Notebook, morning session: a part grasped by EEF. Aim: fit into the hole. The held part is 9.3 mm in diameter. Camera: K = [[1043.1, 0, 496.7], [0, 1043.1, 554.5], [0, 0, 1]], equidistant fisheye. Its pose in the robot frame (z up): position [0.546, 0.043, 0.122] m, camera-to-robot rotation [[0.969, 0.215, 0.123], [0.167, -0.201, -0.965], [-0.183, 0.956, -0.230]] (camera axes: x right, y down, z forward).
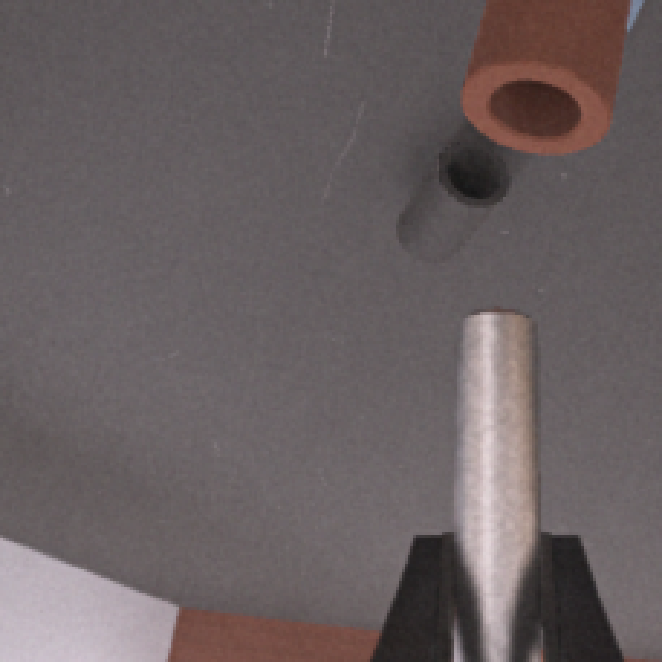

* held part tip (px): (497, 320)
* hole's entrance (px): (535, 111)
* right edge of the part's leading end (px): (530, 321)
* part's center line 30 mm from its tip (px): (497, 586)
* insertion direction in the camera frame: [0.18, -0.96, 0.23]
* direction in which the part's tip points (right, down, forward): [0.00, -0.99, 0.12]
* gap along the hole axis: 28.5 mm
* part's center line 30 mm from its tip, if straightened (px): (444, 576)
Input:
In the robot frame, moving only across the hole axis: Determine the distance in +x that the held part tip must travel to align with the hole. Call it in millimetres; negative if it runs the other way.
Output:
-0.9
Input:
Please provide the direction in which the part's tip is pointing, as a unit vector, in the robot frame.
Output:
[-0.20, 0.08, -0.98]
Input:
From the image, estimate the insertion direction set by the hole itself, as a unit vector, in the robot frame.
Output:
[0.00, 0.00, -1.00]
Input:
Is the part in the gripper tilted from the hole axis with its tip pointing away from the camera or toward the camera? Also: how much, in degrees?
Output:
toward, 5.6°
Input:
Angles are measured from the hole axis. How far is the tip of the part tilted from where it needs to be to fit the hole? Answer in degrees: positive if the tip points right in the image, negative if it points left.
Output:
-11.0°
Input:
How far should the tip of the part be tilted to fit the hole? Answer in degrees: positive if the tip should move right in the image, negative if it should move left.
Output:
+11.0°
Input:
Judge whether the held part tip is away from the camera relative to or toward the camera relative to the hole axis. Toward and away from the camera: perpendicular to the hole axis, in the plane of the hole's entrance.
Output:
away
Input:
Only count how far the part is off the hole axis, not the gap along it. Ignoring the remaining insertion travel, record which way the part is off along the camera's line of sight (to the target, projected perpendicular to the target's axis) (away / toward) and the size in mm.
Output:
Away, 2.0 mm
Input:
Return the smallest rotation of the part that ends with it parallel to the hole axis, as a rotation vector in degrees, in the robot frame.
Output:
[-5, -11, 0]
